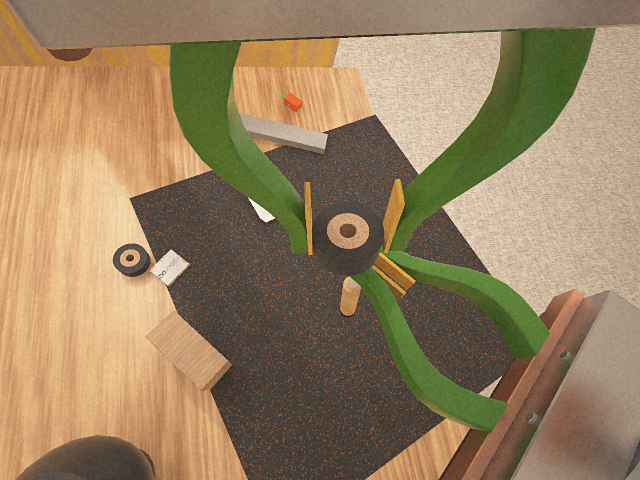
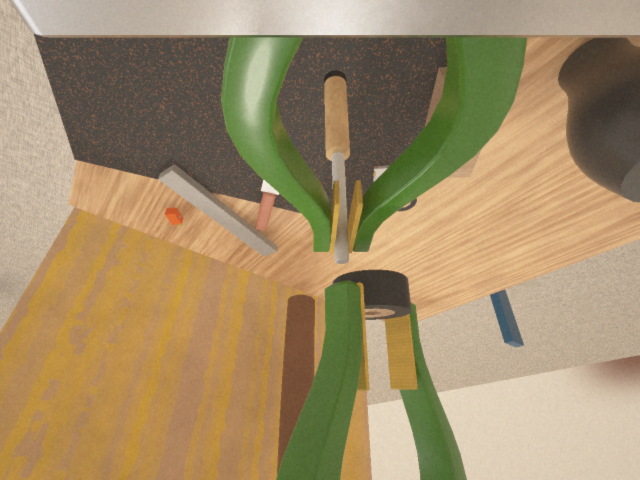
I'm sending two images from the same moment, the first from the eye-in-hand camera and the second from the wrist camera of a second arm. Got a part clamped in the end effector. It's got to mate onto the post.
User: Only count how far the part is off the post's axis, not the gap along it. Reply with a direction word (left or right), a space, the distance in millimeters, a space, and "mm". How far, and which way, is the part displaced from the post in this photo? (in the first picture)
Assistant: left 7.2 mm
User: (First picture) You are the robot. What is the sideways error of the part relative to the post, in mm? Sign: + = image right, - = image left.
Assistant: -7.2 mm
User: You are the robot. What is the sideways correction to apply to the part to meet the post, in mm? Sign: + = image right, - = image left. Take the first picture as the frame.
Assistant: +7.2 mm
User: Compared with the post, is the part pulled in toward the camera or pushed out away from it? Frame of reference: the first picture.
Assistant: Pulled in
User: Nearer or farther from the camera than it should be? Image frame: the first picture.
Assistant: nearer
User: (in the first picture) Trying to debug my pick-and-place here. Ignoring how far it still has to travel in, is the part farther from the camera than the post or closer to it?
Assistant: Closer
